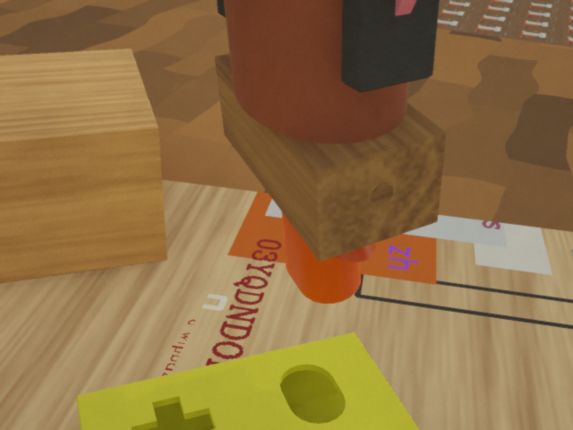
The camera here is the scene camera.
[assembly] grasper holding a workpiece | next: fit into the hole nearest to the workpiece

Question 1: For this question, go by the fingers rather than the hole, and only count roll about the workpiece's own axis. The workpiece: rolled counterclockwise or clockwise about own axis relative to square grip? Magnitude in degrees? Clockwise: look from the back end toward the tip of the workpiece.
5 degrees clockwise
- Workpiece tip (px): (322, 274)
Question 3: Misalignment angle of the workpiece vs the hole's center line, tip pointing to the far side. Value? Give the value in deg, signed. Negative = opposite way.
6
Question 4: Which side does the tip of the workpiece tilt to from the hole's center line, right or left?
Right
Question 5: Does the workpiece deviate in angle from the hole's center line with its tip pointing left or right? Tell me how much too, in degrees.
5 degrees right
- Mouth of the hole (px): (312, 392)
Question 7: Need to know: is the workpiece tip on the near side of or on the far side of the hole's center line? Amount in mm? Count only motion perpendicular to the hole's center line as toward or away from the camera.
1.8 mm to the near side
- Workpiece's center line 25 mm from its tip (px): (320, 200)
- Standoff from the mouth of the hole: 46.4 mm
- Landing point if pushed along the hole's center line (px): (312, 396)
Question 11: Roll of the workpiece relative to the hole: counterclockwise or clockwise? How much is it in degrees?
3 degrees counterclockwise
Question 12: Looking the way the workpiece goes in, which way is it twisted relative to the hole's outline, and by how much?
Counterclockwise, 3°
